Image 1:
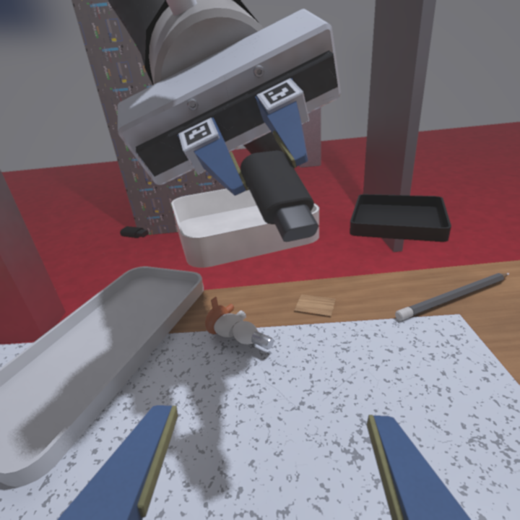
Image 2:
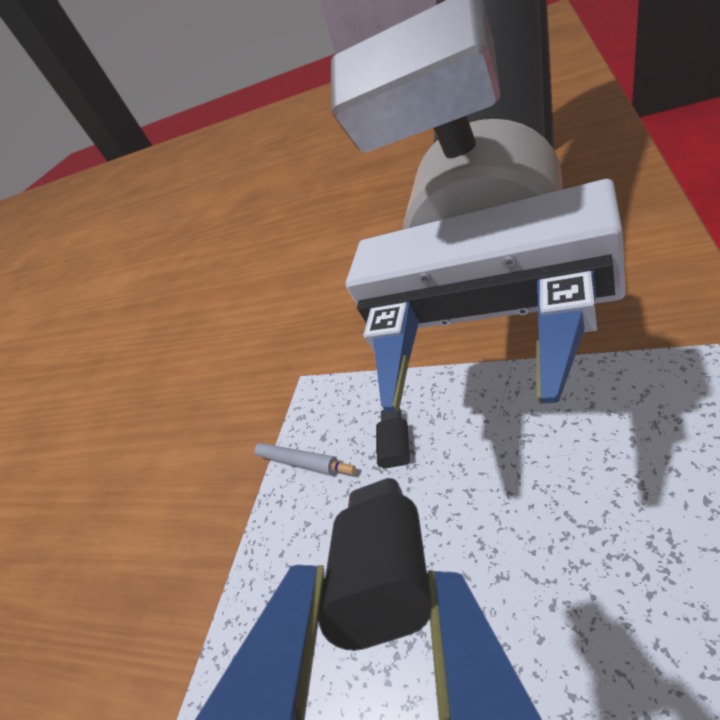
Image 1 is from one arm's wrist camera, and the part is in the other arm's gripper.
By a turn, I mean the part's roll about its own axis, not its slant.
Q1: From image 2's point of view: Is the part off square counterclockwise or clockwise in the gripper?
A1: counterclockwise
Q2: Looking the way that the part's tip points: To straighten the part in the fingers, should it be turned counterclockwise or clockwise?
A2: clockwise
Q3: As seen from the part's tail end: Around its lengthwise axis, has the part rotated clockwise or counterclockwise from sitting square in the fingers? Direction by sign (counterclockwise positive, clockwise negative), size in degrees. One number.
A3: 25
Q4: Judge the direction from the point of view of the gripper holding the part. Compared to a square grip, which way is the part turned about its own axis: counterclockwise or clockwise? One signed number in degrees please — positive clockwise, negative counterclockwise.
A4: -25
